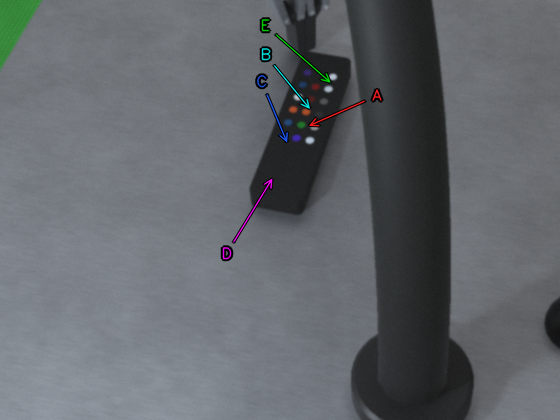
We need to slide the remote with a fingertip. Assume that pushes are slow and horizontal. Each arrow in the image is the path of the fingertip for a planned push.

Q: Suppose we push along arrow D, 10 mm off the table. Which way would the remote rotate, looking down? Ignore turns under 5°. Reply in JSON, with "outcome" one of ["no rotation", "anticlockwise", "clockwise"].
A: {"outcome": "no rotation"}
